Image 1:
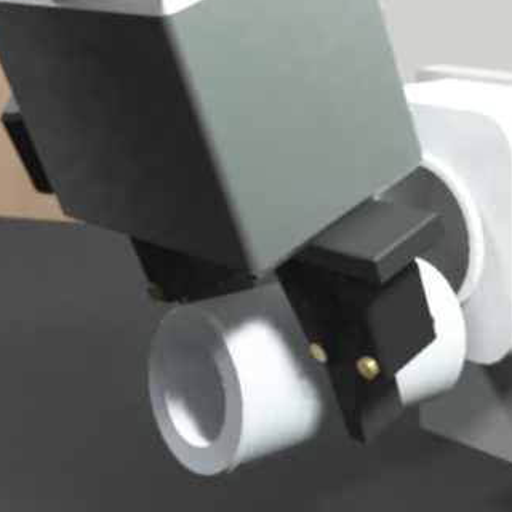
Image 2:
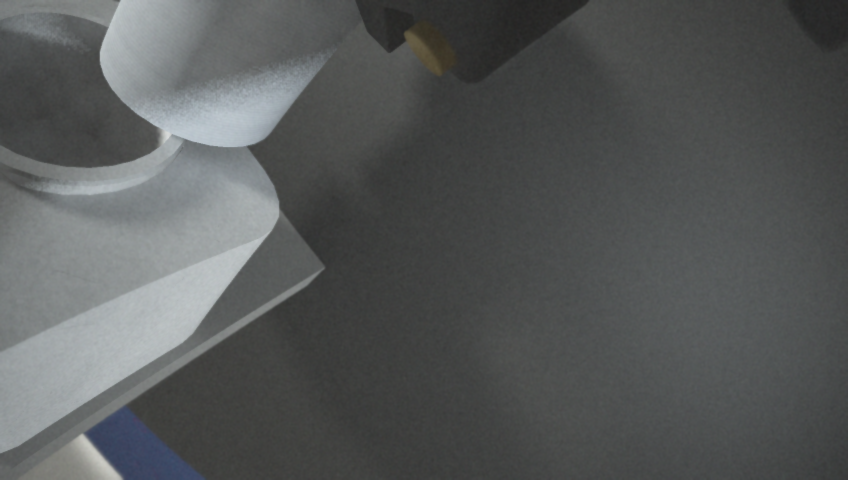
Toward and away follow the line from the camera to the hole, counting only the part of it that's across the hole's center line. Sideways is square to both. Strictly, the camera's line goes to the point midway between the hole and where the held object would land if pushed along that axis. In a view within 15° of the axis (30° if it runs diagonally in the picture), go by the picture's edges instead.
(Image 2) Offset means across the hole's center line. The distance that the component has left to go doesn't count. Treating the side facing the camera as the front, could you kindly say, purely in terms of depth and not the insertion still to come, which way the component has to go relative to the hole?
Toward the front
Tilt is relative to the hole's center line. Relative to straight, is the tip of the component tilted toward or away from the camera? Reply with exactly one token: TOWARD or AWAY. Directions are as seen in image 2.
AWAY
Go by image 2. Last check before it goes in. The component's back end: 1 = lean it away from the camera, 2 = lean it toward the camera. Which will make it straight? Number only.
1
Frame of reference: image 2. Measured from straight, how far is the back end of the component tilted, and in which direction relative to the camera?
2.1°, toward the camera
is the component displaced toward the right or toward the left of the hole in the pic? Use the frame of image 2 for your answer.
toward the right
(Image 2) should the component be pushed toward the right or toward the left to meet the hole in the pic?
toward the left
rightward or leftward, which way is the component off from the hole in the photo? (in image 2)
rightward
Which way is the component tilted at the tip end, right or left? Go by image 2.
Right
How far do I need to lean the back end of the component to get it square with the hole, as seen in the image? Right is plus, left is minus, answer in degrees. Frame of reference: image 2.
1.9°
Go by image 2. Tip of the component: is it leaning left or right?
Right.
